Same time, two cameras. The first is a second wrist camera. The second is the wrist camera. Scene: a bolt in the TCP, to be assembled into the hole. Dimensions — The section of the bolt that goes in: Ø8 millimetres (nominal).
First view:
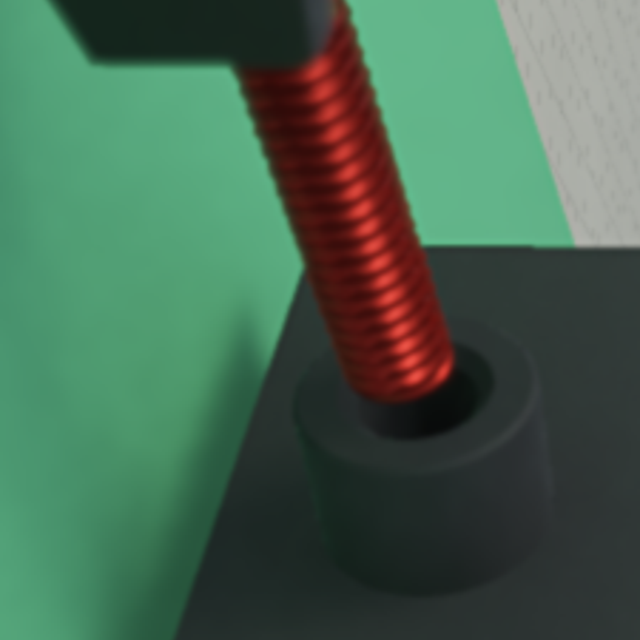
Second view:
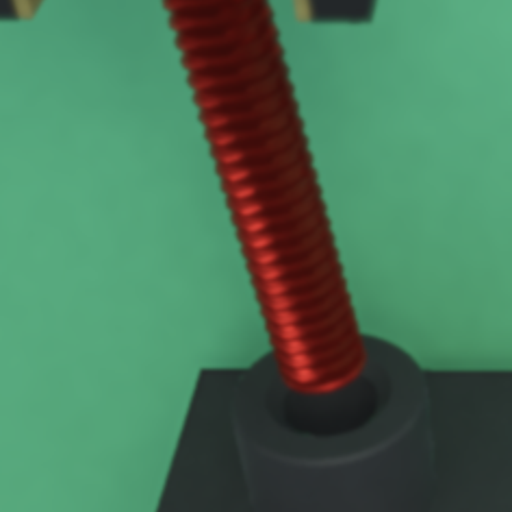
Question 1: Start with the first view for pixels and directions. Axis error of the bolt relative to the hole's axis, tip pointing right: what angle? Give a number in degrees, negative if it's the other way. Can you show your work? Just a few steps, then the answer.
Tip at (400, 366)
20 mm back along its center line: (328, 151)
If it were straight, that would be at (355, 129)
The difference has a component of 30.4 px left
At about 16.03 px/mm, that's 30.4 / 16.03 = 1.9 mm
Its tail end leans asin(1.9 / 20) = 5° that way, so its tip points right
Answer: 5
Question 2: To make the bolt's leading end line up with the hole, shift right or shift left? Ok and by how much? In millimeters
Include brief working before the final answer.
Tip at (400, 366), hole at (415, 388)
Gap along the axis ≈ 2.2 mm
Pushed straight in, it lands at (404, 389)
Its miss has a component of 11.6 px left
Scale that way ≈ 14.09 px/mm
Offset = 11.6 / 14.09 = 0.8 mm
Answer: 0.8 mm right
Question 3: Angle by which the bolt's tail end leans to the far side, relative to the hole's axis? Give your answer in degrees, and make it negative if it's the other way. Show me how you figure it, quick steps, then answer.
If it were straight, the bolt would be seen about 51° from end-on
It's seen about 46° from end-on
Its tail end leans 51 - 46 = 5° to the near side, so its tip points to the far side
Answer: -5
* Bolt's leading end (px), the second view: (324, 368)
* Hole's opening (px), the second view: (328, 392)
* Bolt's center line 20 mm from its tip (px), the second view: (268, 176)
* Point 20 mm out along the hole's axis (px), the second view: (298, 213)
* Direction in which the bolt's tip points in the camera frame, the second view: [0.11, 0.78, 0.62]
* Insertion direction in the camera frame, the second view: [-0.01, 0.74, 0.67]
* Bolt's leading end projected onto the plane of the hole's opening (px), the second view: (327, 386)
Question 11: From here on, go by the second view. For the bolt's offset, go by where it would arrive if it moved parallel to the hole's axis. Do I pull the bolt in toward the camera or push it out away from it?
Pull it in toward the camera, 0.8 mm.
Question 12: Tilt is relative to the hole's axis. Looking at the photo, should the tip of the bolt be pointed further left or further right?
It should be pointed further left.
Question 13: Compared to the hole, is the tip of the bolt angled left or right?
Right.
